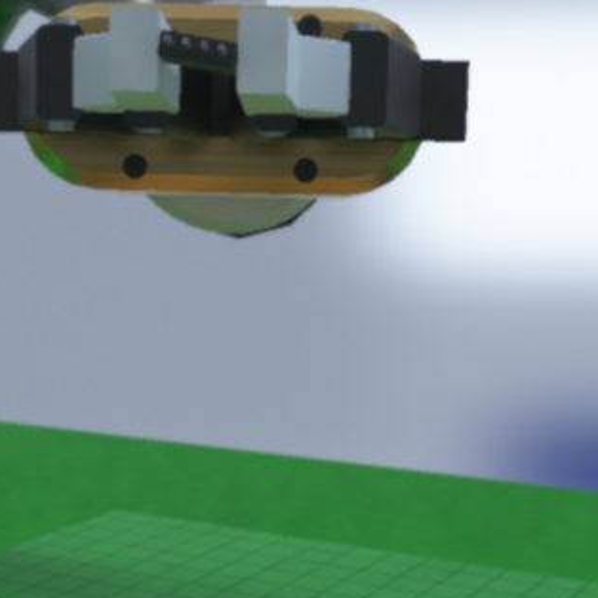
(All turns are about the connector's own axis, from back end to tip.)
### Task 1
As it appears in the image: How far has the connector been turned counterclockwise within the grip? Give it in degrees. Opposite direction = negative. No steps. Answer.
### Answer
-9

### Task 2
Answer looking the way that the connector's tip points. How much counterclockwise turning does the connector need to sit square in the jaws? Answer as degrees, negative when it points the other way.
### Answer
-9
